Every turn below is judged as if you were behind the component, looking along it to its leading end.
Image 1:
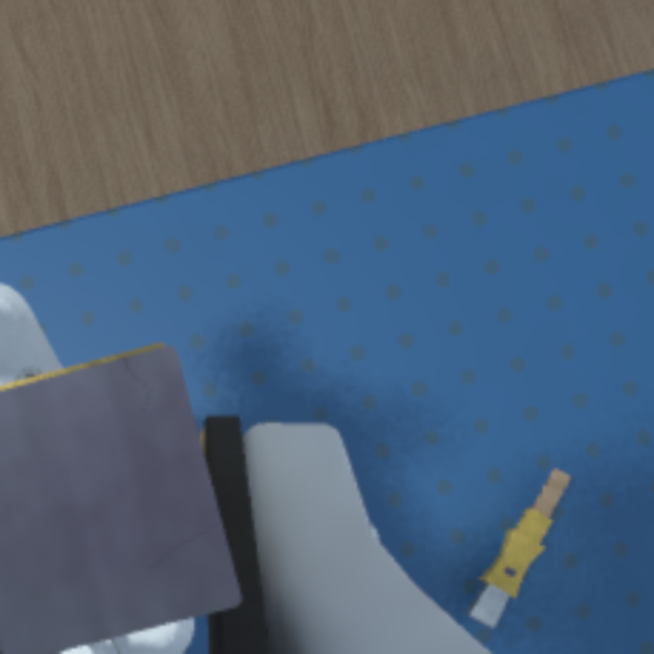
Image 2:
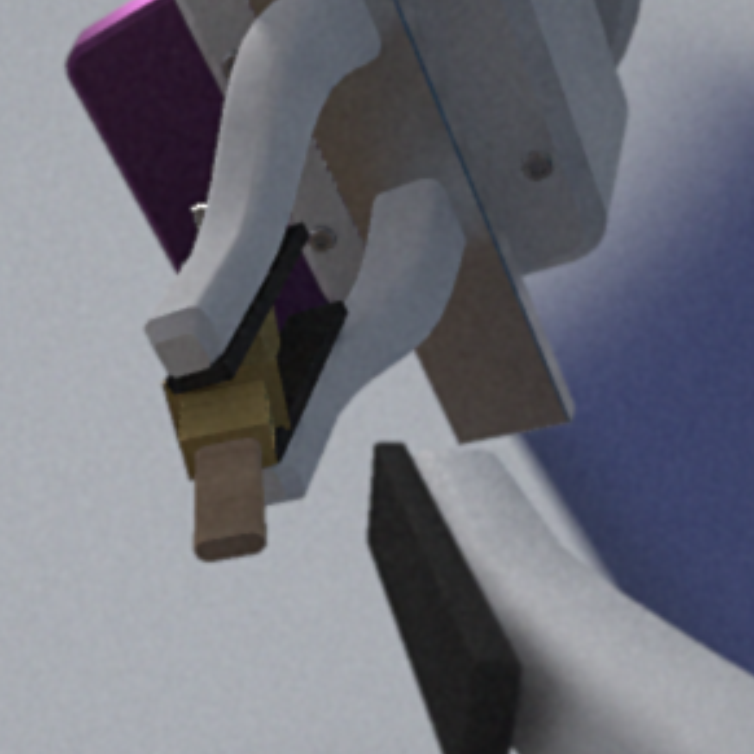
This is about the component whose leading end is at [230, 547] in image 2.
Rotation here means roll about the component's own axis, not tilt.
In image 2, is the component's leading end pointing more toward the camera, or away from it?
Toward
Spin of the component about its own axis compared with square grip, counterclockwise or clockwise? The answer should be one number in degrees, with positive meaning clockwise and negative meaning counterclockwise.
-15.0
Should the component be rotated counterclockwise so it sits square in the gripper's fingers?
No
